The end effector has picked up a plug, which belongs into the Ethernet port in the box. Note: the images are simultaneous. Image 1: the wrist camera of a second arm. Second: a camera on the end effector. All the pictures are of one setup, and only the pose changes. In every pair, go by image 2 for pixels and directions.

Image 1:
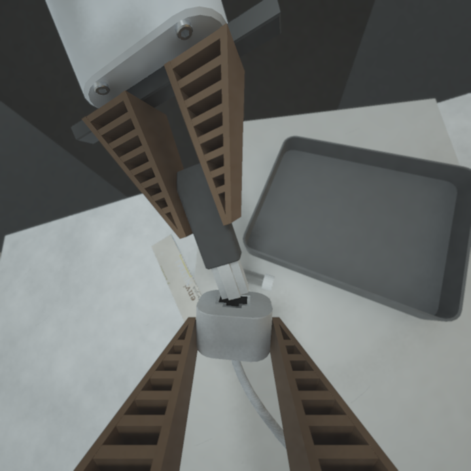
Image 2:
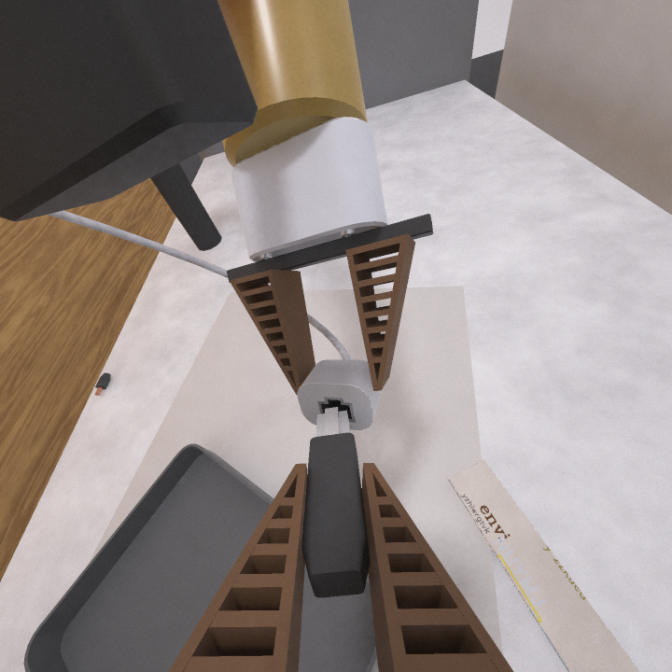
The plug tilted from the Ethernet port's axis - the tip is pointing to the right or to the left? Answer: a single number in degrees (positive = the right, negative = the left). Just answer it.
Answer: -17

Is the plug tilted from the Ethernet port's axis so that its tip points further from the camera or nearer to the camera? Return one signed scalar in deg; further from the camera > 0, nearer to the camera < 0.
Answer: +11

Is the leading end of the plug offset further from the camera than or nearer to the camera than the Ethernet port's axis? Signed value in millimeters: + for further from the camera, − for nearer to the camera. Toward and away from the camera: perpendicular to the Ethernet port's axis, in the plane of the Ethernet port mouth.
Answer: +2

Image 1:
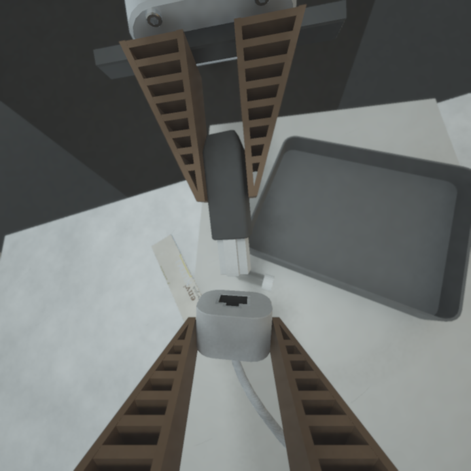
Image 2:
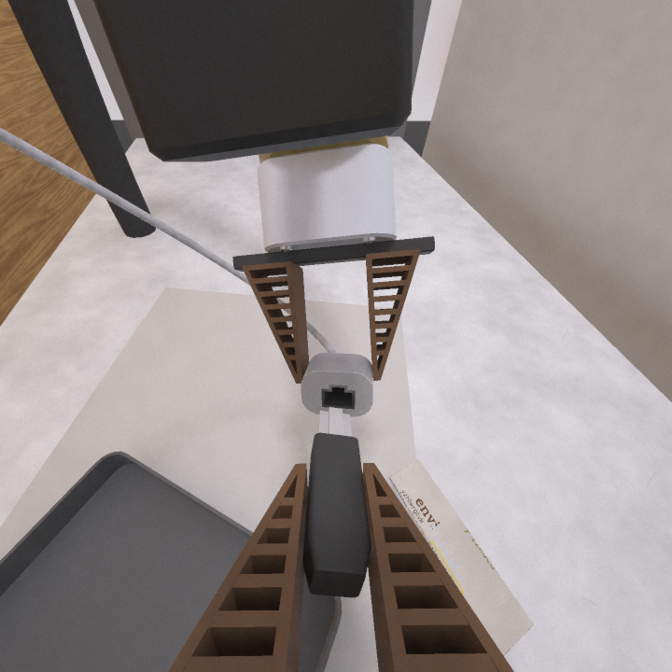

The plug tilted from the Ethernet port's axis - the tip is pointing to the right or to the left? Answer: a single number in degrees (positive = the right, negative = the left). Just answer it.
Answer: -7

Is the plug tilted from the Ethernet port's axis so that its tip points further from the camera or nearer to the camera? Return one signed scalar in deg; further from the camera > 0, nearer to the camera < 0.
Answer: 0

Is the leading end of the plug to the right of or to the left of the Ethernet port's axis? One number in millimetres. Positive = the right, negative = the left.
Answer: -1

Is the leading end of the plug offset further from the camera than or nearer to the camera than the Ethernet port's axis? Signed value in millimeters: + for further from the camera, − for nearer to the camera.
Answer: +2

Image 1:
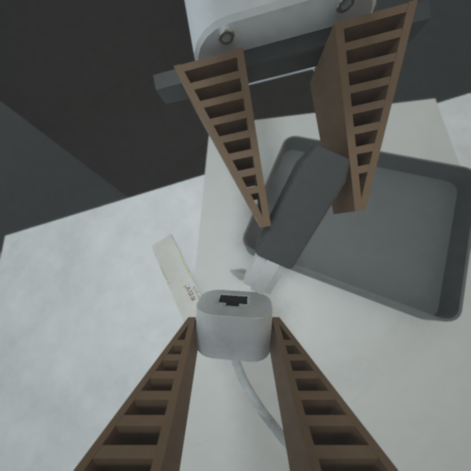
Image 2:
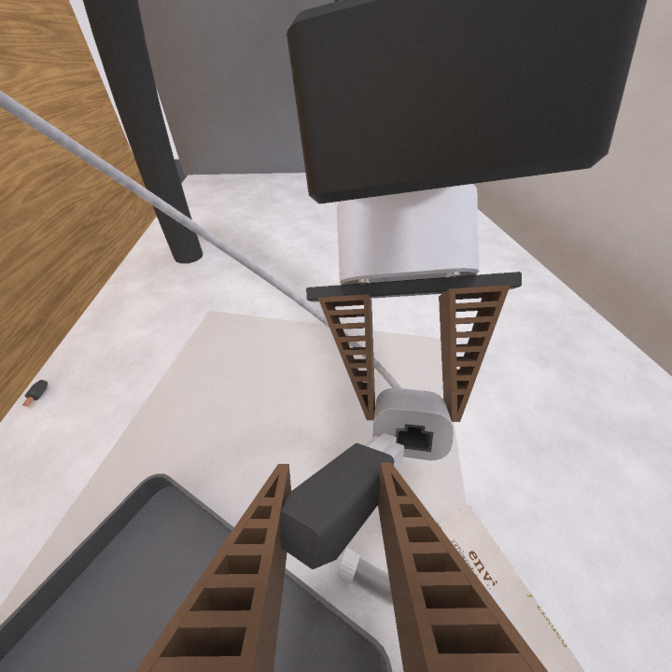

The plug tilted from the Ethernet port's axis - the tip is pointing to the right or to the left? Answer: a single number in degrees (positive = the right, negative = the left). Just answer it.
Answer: +20

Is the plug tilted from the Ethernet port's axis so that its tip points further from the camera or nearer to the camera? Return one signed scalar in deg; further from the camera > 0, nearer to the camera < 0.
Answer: +15

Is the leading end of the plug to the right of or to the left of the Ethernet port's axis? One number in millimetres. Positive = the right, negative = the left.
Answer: -10

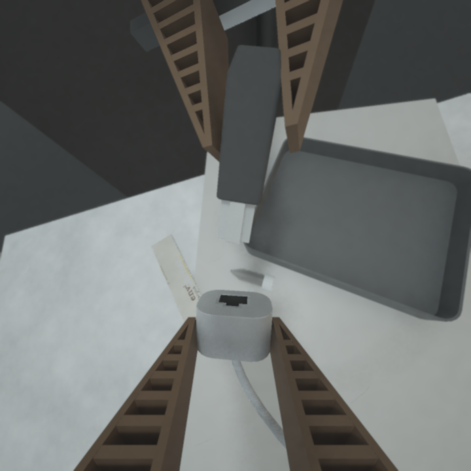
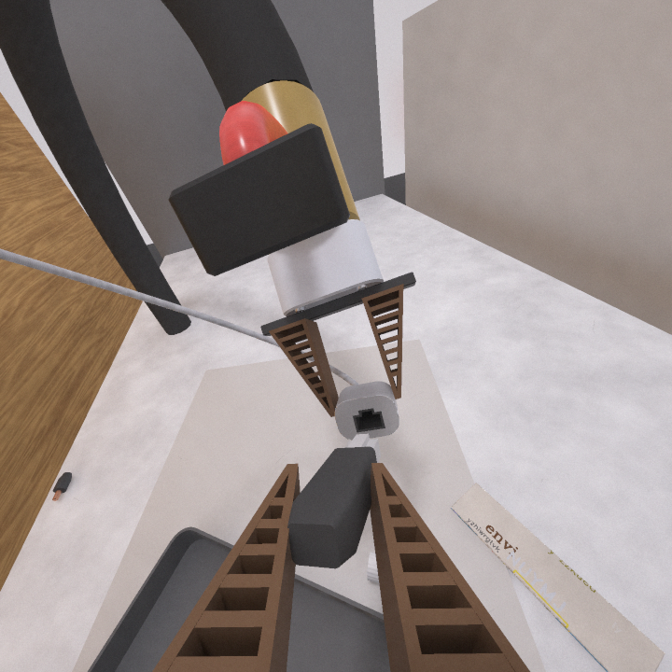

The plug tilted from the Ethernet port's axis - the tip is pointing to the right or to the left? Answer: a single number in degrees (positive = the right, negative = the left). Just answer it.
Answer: +10

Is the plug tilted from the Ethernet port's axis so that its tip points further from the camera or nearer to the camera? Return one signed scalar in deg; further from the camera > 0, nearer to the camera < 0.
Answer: +12

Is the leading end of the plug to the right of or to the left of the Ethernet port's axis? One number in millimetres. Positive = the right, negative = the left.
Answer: -1

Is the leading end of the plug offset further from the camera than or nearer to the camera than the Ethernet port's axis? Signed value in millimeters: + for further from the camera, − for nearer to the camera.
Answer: -4

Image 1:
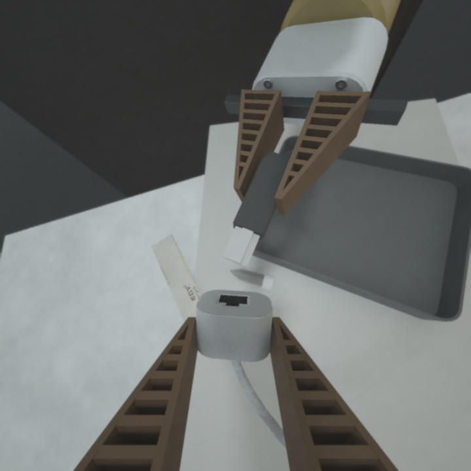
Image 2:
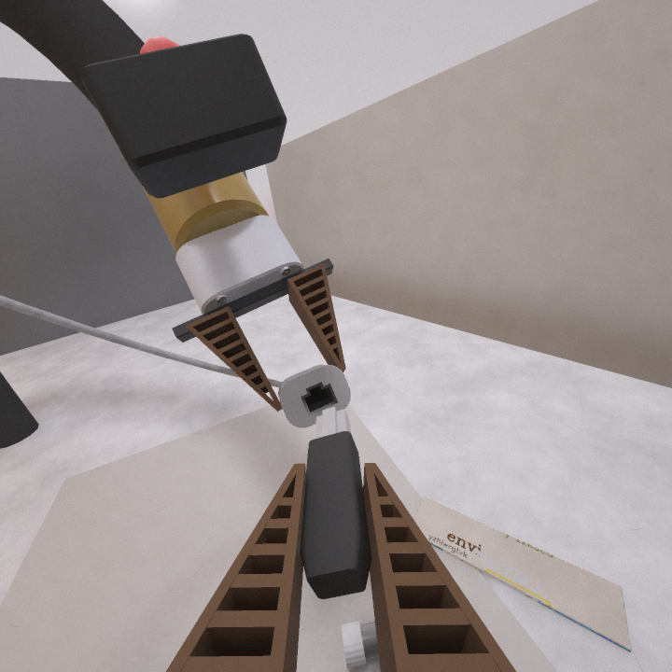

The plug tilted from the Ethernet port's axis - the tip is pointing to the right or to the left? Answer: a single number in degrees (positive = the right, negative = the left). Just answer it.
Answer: +11

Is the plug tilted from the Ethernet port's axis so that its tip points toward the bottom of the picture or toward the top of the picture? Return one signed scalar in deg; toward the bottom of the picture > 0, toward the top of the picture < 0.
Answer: -28

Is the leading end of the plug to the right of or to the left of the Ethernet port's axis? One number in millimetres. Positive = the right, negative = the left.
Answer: +3

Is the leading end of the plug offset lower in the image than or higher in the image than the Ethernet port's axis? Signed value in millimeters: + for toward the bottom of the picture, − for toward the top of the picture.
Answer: +6
